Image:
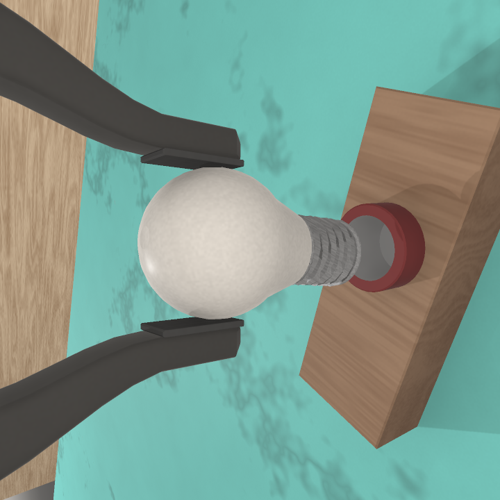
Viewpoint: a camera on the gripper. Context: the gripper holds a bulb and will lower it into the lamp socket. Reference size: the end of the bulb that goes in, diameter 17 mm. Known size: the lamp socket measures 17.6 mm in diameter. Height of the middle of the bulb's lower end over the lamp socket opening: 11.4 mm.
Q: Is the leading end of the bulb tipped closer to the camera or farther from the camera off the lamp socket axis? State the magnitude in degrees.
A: Farther, 1 degree
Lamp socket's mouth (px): (366, 248)
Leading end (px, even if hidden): (336, 253)
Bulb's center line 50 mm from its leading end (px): (152, 238)
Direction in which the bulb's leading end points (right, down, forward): [0.81, 0.06, 0.58]
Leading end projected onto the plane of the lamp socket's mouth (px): (366, 248)
